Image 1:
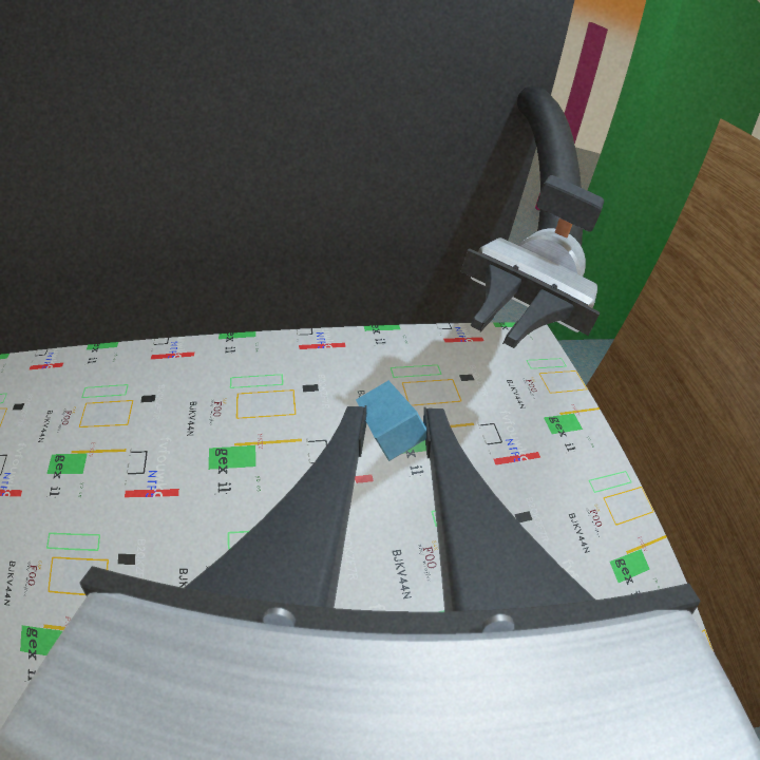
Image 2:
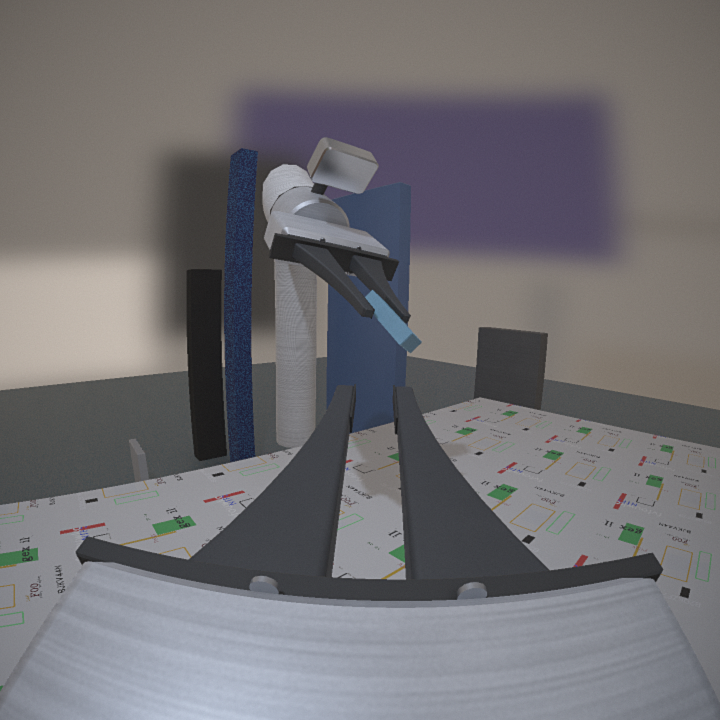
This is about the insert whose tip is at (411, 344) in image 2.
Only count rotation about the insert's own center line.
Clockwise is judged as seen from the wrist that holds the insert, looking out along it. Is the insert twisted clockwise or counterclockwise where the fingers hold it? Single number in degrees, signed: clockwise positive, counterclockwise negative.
-29.6

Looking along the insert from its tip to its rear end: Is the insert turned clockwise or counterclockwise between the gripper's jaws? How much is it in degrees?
clockwise, 29.6°
